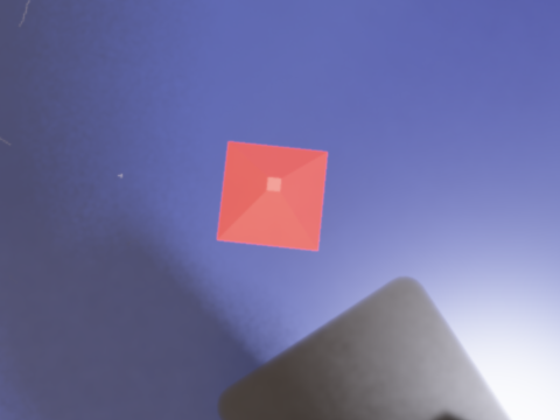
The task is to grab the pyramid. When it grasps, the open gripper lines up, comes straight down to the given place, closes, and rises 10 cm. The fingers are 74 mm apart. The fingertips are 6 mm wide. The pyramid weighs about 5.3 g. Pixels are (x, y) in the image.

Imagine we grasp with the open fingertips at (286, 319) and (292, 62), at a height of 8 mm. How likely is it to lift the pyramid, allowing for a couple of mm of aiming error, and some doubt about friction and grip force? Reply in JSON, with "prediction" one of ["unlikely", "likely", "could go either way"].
{"prediction": "could go either way"}
